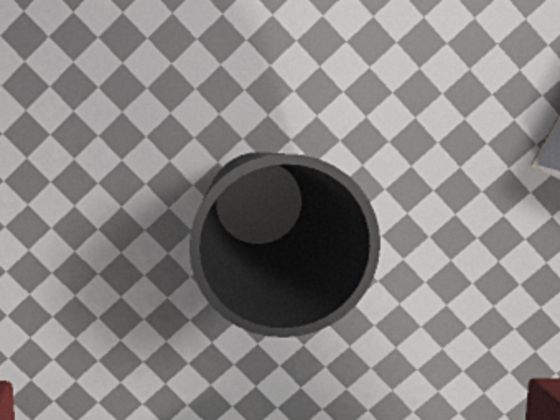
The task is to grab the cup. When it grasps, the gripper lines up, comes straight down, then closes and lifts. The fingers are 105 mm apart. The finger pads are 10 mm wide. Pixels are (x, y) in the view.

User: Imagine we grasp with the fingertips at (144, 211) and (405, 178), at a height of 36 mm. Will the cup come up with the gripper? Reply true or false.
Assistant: true
